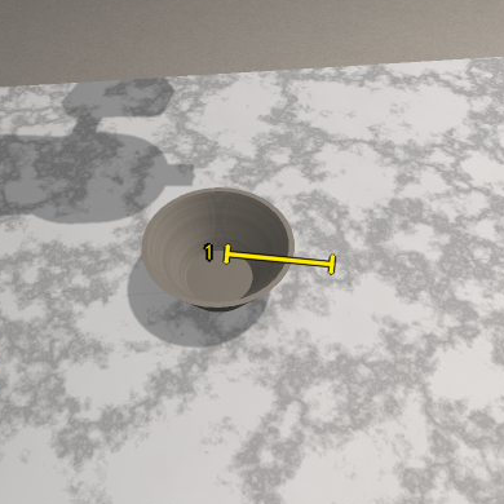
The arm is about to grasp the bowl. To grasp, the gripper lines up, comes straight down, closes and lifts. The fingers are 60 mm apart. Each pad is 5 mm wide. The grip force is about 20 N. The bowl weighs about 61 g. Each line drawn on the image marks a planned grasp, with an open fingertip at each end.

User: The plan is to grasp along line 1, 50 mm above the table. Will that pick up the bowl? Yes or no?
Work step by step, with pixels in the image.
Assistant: Open fingertips: [227, 254] and [331, 264]
Way in: clear.
Between the pads: nothing. They close 10 mm short of it.
Answer: No
